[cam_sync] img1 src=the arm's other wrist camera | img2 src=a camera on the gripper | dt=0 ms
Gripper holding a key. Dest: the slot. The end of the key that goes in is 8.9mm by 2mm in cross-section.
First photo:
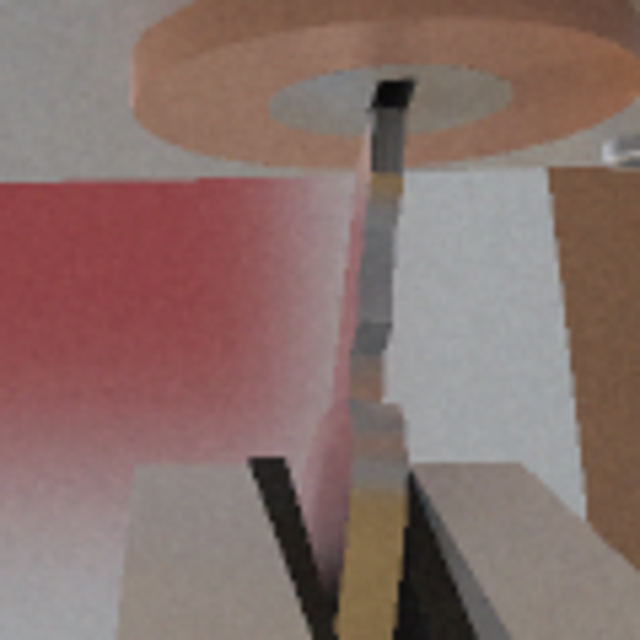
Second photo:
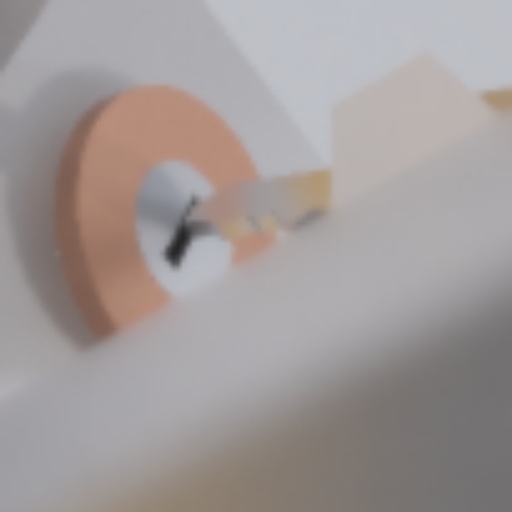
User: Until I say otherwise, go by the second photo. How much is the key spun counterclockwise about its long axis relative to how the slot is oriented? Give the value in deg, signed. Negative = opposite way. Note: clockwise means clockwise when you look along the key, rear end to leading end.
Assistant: -4
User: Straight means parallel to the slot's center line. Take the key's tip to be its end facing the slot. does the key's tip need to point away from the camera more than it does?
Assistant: yes
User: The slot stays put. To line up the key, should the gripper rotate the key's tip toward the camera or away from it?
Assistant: Rotate the tip 5° away from the camera.
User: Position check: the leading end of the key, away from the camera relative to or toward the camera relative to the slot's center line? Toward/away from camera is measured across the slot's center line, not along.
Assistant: away
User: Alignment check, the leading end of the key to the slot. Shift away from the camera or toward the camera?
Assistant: toward
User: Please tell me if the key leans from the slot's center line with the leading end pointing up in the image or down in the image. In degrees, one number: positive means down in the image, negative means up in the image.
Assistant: -6
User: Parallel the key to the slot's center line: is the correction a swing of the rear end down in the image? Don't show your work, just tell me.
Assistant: no
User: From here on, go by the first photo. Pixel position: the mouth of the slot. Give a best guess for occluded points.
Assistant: [390, 101]
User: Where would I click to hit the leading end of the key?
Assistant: [387, 113]
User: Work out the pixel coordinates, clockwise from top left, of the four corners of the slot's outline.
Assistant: [378, 79], [418, 77], [401, 122], [364, 123]
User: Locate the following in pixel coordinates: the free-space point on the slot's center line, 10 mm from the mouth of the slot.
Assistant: [399, 263]
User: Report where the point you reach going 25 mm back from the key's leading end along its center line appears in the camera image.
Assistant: [343, 521]
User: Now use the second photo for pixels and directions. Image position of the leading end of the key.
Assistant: [192, 221]
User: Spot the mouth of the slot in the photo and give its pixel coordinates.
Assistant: [184, 232]
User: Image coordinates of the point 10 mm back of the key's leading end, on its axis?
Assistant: [277, 210]
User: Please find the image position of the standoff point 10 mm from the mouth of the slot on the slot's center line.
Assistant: [262, 211]
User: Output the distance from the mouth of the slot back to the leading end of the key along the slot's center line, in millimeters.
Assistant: 0.3 mm
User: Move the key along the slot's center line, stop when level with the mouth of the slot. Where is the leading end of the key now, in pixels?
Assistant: [190, 222]
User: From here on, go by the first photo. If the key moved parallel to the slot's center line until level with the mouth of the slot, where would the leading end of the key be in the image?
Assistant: [387, 108]
